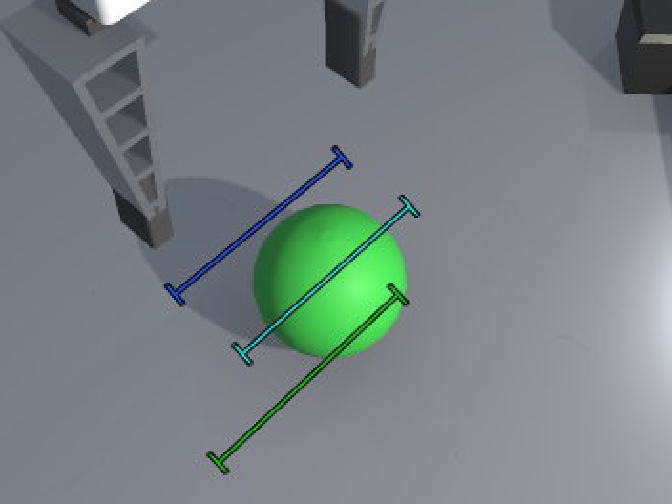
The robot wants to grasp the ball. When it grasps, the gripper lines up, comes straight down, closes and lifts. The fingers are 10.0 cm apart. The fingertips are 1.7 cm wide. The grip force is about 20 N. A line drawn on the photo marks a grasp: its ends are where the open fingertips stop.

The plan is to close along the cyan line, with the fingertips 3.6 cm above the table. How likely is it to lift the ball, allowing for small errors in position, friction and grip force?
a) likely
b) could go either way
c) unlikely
a
